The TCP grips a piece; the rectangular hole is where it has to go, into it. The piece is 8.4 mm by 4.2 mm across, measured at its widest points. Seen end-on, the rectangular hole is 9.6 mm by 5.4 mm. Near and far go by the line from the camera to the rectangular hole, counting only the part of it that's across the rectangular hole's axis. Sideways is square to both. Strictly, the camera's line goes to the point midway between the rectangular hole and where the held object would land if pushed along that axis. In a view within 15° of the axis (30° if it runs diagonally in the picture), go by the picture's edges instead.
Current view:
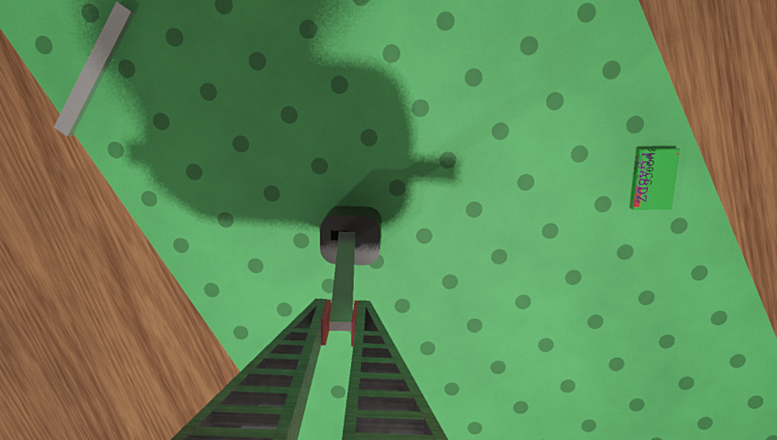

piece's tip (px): x=347, y=235
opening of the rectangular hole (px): x=339, y=235
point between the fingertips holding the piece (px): x=342, y=312
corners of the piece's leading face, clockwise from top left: x=338, y=231, x=355, y=232, x=355, y=239, x=338, y=238
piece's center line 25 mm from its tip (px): x=345, y=259
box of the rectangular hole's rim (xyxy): [330, 230, 349, 240]
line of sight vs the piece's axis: 26 degrees
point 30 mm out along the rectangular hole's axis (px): x=331, y=253
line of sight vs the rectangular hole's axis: 17 degrees
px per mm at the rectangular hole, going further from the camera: 1.8
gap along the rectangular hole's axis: 0.19 cm
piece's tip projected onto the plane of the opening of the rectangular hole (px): x=347, y=234

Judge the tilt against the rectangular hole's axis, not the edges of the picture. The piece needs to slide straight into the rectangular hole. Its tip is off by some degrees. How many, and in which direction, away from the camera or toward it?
8 degrees, toward the camera.

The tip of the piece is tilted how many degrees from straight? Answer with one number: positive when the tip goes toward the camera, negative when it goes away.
+8°

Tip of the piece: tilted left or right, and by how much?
Left by 8°

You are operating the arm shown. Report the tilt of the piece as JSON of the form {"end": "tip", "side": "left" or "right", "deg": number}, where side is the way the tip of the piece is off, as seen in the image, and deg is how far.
{"end": "tip", "side": "left", "deg": 8}

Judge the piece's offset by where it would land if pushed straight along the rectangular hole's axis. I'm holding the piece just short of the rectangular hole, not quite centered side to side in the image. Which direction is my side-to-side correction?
Leftward.

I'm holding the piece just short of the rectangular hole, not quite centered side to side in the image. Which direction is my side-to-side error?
Rightward.
